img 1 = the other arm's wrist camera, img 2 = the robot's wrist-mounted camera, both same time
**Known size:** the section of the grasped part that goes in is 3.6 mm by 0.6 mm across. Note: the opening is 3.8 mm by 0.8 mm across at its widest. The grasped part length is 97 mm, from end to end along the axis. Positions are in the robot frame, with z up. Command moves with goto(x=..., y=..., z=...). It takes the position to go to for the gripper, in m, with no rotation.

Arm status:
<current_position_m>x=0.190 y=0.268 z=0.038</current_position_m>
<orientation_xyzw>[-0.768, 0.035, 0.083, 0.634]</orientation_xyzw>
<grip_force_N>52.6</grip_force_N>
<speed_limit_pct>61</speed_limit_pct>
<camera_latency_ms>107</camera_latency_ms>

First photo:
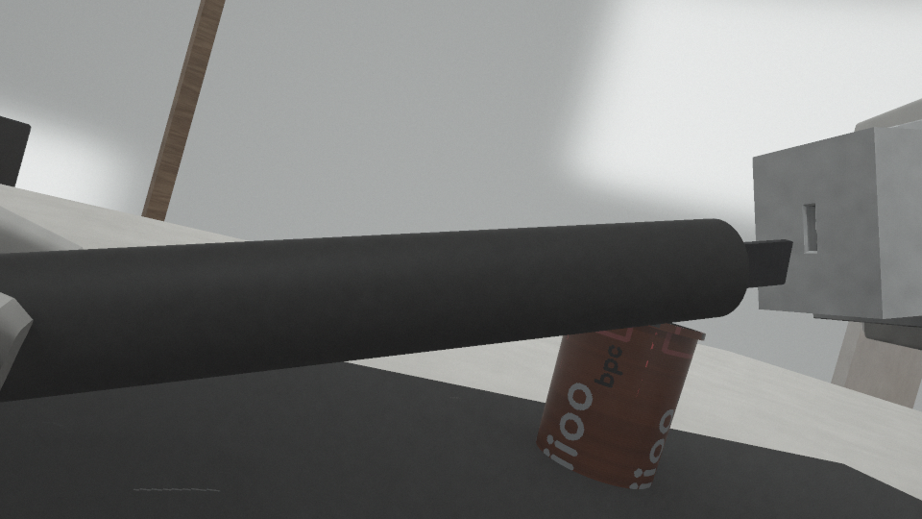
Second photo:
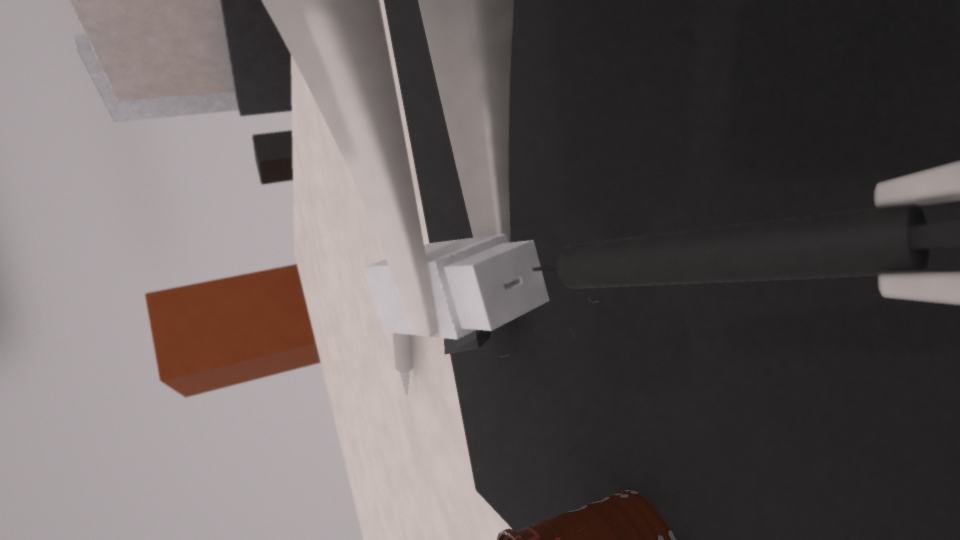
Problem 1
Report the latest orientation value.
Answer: [-0.768, 0.035, 0.083, 0.634]
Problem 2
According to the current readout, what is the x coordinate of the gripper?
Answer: 0.190 m
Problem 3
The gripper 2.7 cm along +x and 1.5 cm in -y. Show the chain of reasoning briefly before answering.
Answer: Now at x=0.190 y=0.268 z=0.038
Move by x=0.027 y=-0.015 z=0.000
x: 0.190 + 0.027 = 0.217
y: 0.268 - 0.015 = 0.253
z: 0.038 + 0.000 = 0.038
So: goto(x=0.217, y=0.253, z=0.038)
